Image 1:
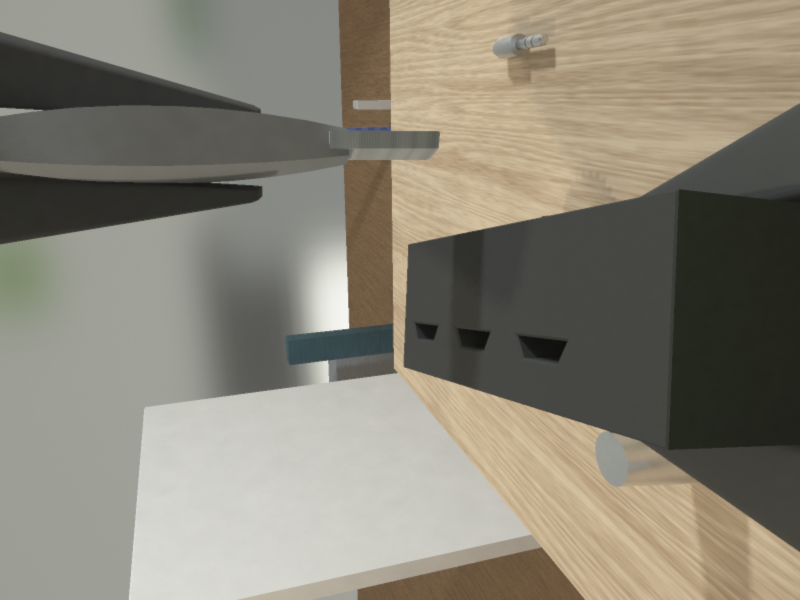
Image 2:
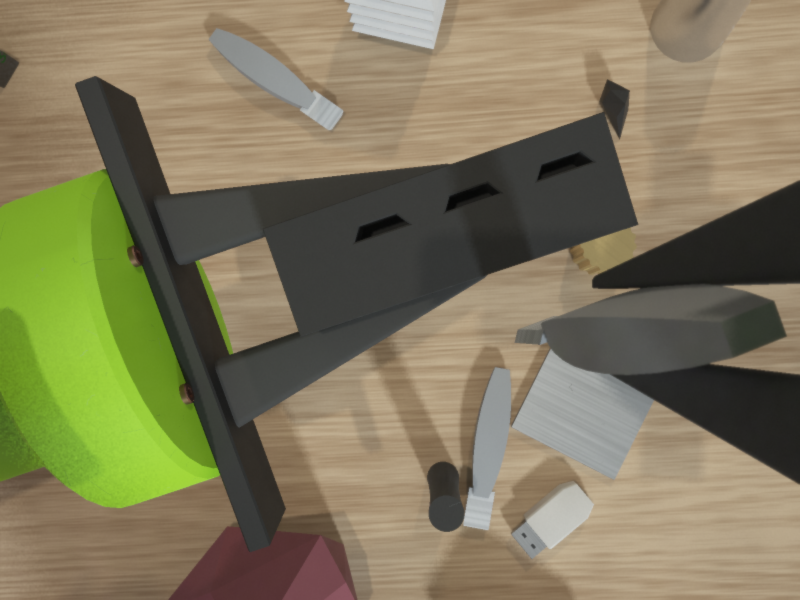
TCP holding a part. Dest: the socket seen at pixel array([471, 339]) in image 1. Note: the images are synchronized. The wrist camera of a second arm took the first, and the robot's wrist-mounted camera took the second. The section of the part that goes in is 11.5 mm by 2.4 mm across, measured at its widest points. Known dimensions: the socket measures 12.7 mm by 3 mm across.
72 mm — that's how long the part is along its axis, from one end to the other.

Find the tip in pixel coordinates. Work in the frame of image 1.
(433, 147)

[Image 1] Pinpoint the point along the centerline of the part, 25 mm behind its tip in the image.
(277, 147)

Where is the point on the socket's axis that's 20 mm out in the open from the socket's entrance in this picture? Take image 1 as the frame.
(350, 336)

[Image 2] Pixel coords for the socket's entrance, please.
(470, 195)

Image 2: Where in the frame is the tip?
(536, 328)

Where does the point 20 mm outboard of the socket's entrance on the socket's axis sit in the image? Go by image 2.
(478, 189)

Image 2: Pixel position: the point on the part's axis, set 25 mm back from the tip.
(582, 328)

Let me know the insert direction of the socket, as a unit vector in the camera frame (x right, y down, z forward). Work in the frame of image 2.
[0.03, -0.09, 1.00]

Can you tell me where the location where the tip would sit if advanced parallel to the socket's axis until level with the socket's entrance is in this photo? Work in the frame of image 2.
(531, 324)

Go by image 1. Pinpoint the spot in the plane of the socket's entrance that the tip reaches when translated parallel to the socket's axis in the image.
(468, 151)

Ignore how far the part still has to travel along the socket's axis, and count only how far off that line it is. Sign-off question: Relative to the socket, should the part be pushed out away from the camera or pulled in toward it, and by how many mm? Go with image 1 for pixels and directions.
In toward the camera, 7.1 mm

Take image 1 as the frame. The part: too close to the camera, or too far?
Too far

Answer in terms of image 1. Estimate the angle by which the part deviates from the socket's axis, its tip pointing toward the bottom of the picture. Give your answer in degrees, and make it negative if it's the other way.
-5.2

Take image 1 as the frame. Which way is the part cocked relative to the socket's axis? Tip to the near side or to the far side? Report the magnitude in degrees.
near side, 9.9°

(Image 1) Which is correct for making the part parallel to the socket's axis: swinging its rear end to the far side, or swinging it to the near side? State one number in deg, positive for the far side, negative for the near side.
-9.9

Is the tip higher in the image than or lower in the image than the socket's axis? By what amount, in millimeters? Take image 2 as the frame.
lower, 28.0 mm

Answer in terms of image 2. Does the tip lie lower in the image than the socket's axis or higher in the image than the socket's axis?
lower
